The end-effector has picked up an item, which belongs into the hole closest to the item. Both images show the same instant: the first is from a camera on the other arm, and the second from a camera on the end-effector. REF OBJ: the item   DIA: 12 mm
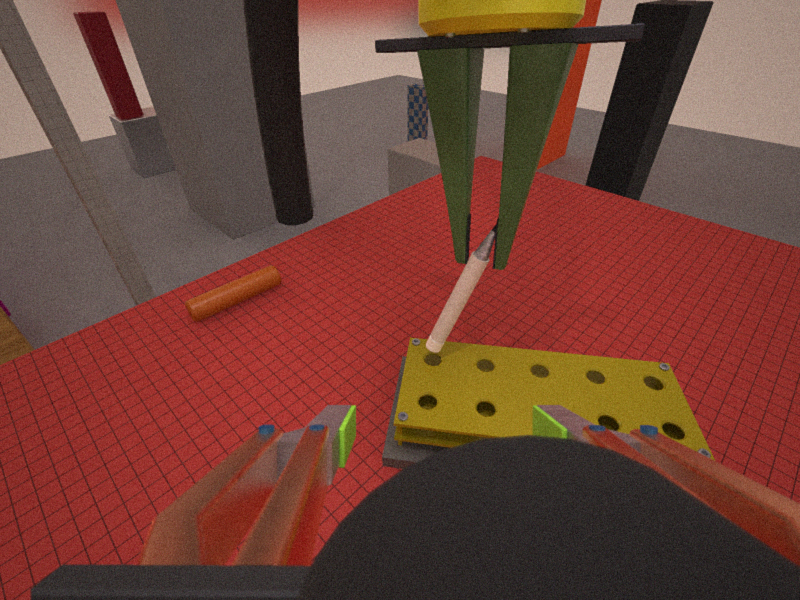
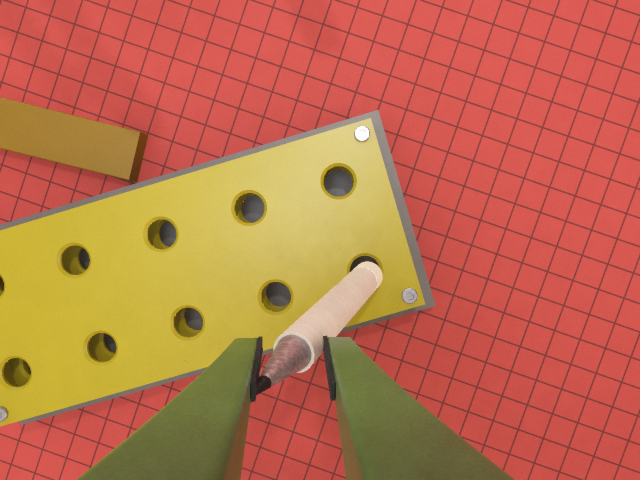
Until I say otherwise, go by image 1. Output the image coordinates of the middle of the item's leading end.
[432, 347]
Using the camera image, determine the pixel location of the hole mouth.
[433, 358]
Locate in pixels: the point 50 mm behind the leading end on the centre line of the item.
[459, 297]
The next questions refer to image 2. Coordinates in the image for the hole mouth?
[365, 271]
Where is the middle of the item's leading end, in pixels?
[368, 275]
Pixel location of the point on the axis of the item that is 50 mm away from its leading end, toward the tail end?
[331, 313]
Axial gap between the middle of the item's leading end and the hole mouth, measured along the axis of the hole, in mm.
11.1 mm
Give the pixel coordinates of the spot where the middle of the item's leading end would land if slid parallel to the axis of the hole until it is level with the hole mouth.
[367, 272]
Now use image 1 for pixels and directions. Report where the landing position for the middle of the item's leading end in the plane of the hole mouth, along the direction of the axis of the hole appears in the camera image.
[432, 357]
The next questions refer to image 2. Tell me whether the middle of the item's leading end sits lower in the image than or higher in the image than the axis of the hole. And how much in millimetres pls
Lower, 0.7 mm
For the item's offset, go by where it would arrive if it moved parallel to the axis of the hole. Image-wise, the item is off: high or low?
Low
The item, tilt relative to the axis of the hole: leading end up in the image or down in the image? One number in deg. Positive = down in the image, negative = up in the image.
-10
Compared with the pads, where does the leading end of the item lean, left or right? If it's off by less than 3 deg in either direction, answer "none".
Right
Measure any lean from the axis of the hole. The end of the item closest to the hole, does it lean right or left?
It leans right.
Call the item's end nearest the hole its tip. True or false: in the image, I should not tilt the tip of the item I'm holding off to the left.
False
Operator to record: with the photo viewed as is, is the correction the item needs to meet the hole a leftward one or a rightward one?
Leftward
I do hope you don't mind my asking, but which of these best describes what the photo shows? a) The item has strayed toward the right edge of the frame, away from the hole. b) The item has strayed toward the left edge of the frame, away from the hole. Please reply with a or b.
a
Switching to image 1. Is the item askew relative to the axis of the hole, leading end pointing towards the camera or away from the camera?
Towards
